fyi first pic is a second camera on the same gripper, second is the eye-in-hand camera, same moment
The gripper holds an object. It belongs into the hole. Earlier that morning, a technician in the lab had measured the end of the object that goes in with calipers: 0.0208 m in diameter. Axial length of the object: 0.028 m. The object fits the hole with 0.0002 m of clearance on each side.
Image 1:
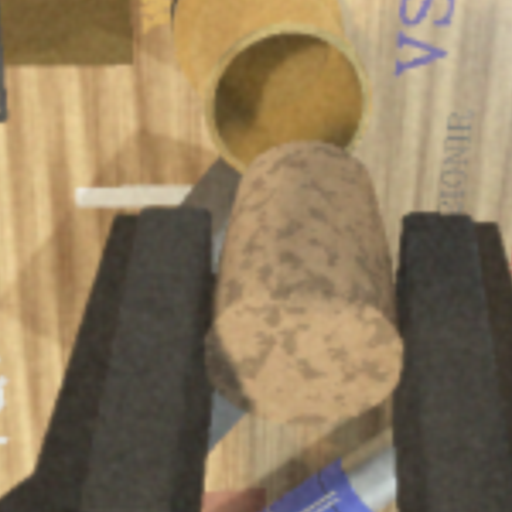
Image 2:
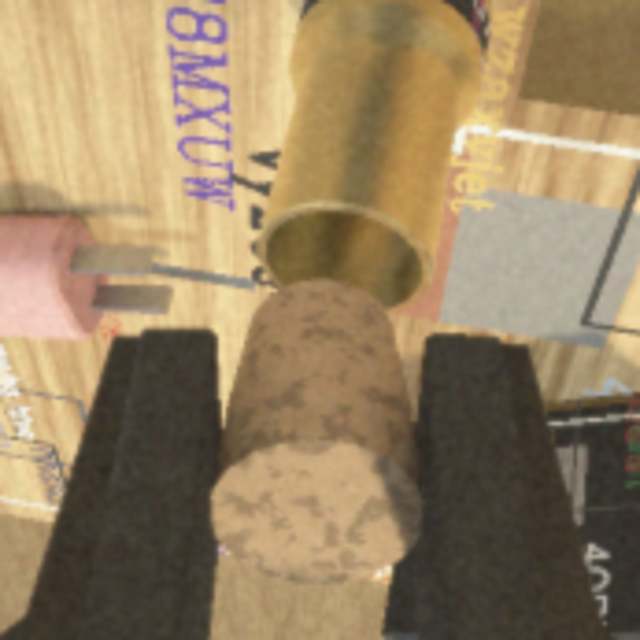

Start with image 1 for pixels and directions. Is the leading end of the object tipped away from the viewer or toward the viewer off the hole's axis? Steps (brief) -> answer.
Leading end at (306, 196)
20 mm back along its center line: (304, 306)
If it were straight, that would be at (333, 267)
The difference has a component of 29.0 px away from the viewer
At about 7.64 px/mm, that's 29.0 / 7.64 = 3.8 mm
Its rear end leans asin(3.8 / 20) = 11° that way, so its leading end points toward the viewer
Answer: toward
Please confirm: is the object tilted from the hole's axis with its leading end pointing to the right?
yes
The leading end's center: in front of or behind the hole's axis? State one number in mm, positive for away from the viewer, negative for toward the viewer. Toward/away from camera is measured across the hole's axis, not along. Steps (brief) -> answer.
Image 1: leading end at (306, 196), hole at (289, 106)
Image 2: leading end at (321, 337), hole at (343, 264)
Let g be the gap along the axis, d the offset away from image 1's camera, and s the offset to the right in image 1
s ≈ -2.2 mm
In image 1 it looks 11.4 mm out along the axis: 0.35 g + 0.93 d + 0.02 s = 11.4
In image 2 it looks 9.1 mm out along the axis: 0.79 g - 0.55 d + 0.28 s = 9.1
Solving: g = 16.5 mm, d = 6.1 mm
Answer: 6.1
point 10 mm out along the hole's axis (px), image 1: (299, 131)
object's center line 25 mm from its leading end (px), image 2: (317, 491)
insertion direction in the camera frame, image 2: [0.18, -0.82, 0.54]
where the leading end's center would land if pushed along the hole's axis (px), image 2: (344, 233)
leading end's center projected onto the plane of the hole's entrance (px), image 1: (289, 149)
